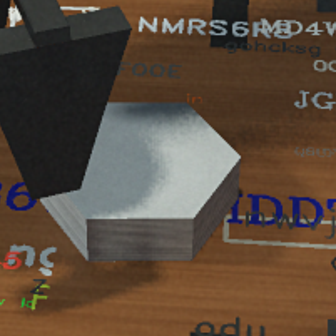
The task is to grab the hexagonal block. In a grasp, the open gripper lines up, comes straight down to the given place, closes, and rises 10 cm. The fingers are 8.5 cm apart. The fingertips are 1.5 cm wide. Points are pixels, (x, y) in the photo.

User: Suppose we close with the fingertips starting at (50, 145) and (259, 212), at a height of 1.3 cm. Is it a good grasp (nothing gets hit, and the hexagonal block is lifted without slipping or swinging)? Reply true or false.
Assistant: true
